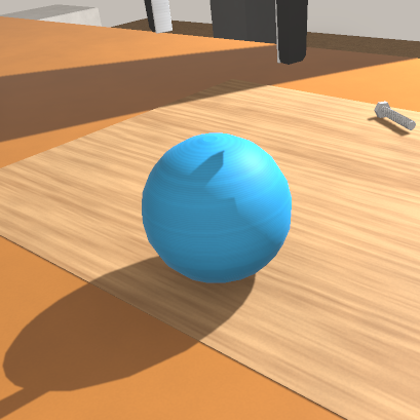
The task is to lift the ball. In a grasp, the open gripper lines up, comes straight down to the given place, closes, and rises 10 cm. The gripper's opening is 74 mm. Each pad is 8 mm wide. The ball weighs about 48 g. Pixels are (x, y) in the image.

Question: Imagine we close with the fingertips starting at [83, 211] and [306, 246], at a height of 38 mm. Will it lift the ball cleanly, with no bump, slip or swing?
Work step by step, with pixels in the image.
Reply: Way in: clear.
Between the pads: nothing. They close 4 mm to the side of it.
Answer: No.
